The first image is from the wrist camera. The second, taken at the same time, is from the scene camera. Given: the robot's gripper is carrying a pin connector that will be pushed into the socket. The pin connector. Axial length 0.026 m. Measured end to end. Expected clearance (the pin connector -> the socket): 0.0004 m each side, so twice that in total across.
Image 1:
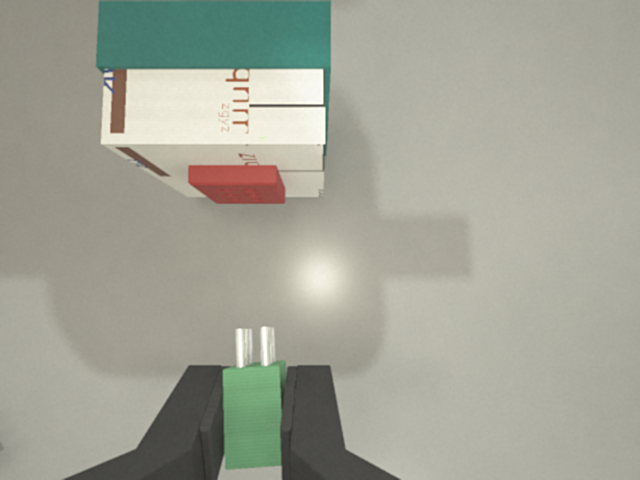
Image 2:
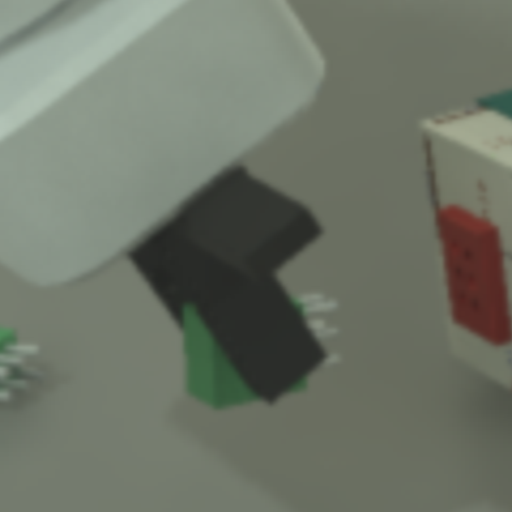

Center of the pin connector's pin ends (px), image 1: (255, 328)
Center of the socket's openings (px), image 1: (242, 195)
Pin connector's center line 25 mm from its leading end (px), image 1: (260, 450)
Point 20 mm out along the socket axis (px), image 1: (240, 284)
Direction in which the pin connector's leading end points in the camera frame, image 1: [-0.07, -0.98, 0.21]
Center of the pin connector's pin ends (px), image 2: (328, 329)
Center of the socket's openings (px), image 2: (465, 278)
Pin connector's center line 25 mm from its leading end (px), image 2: (203, 356)
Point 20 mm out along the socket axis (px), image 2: (368, 309)
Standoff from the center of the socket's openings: 30 mm
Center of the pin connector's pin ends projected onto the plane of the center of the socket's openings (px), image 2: (473, 283)
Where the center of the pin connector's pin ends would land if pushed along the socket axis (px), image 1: (257, 195)

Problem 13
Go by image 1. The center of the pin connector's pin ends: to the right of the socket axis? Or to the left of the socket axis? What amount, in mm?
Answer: Right, 3 mm

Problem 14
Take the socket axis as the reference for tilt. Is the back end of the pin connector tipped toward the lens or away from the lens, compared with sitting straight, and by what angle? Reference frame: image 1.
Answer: Toward the lens, 8°

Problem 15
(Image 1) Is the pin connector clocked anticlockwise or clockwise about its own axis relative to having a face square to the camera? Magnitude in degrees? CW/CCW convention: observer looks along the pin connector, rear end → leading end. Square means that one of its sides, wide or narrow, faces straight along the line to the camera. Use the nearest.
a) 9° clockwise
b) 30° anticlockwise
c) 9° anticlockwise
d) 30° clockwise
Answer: c

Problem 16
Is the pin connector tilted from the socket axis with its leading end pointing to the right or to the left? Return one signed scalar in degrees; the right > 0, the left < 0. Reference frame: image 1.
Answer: -3

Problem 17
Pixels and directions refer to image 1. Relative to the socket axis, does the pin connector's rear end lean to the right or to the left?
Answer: Right

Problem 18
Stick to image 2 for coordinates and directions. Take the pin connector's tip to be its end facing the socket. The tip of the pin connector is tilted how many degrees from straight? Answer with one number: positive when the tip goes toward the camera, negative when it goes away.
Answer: -6°

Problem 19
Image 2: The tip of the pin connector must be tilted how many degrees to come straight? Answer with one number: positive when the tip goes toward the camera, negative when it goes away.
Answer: +6°
